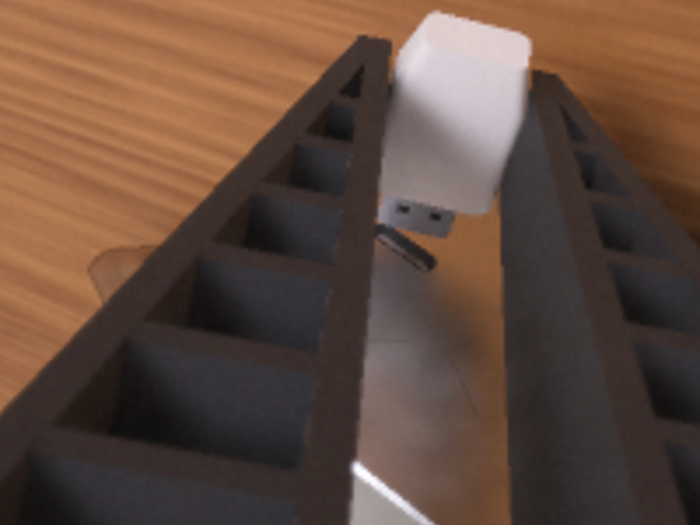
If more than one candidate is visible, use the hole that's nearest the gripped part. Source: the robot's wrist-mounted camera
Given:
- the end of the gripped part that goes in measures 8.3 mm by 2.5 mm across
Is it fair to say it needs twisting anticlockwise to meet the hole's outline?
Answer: No
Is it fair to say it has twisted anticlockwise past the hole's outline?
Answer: Yes
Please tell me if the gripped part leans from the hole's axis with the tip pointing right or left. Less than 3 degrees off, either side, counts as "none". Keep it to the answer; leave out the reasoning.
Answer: none
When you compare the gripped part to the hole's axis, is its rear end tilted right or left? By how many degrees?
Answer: Right, 2.1 degrees
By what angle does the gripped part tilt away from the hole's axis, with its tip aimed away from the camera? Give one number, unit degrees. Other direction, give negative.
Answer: 1.1
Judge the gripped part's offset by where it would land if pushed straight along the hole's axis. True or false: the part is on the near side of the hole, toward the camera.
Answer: False
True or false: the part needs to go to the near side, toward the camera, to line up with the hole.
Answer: True
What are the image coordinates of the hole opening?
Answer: (404,246)
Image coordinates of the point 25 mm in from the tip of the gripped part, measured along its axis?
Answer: (470,61)
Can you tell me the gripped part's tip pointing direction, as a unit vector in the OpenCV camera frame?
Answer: [-0.25, 0.76, 0.60]
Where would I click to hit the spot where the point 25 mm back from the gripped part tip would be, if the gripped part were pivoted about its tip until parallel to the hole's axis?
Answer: (462,55)
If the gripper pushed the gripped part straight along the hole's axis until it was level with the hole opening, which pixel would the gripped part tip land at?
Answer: (408,242)
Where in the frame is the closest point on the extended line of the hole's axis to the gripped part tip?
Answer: (409,229)
